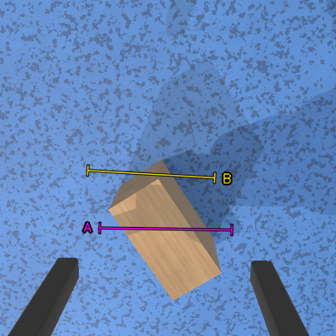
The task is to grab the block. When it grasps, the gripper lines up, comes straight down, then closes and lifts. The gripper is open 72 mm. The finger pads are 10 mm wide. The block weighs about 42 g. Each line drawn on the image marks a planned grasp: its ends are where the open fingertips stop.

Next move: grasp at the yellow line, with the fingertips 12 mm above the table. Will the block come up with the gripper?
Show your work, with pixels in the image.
Open fingertips: (87, 170) and (214, 177)
Way in: clear.
The fingers overlap it by 28 mm from their tips.
They only catch its edge, so the first finger pushes it aside.
Answer: No.
